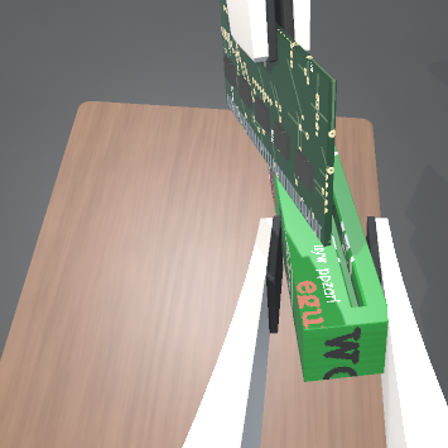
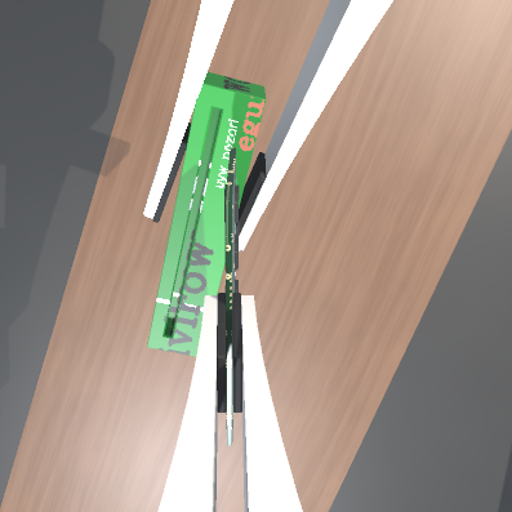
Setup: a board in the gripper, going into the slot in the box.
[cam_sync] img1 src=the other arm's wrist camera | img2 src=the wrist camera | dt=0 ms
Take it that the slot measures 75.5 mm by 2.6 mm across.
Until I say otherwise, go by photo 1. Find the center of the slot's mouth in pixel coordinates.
(330, 204)
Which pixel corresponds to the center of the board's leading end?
(270, 163)
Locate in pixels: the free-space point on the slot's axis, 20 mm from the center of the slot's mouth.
(332, 134)
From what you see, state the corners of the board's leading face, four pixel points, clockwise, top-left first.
(228, 106), (233, 105), (328, 241), (321, 243)
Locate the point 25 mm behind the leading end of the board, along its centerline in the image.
(267, 65)
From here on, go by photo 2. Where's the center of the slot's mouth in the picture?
(190, 233)
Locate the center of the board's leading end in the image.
(233, 271)
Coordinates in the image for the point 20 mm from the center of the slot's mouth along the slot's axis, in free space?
(186, 262)
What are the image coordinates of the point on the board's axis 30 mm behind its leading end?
(229, 325)
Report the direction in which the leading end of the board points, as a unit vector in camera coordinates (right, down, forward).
[0.01, -0.59, 0.81]
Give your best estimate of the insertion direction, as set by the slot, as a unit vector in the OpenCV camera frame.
[-0.02, -0.56, 0.83]
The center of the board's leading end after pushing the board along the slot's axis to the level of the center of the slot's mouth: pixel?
(233, 256)
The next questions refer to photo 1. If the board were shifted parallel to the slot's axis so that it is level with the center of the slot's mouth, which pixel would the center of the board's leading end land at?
(272, 199)
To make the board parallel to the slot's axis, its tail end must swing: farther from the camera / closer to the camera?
Closer
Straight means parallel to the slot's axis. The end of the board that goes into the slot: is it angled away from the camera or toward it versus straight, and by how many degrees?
Toward the camera, 2°
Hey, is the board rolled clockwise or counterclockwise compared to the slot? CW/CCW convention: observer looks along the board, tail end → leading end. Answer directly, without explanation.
Counterclockwise
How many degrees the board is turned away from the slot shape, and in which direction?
13° counterclockwise
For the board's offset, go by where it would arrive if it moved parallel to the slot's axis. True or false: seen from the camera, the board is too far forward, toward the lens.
False
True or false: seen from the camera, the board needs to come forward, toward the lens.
True
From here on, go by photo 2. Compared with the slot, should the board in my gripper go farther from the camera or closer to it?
It should go closer to the camera.
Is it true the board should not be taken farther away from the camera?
Yes
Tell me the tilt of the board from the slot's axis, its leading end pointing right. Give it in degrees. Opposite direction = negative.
1
